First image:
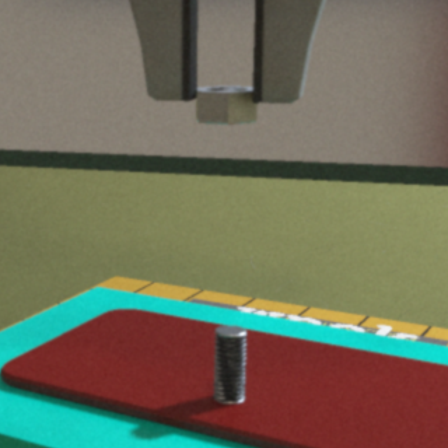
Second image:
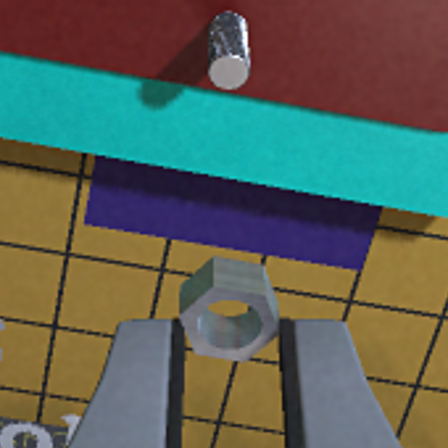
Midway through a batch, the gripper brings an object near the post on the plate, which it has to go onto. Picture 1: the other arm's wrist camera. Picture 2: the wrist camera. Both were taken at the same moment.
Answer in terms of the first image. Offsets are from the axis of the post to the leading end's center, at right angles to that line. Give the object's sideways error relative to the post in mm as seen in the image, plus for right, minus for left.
-1.6 mm
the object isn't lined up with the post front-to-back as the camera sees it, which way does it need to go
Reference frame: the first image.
back, away from the camera
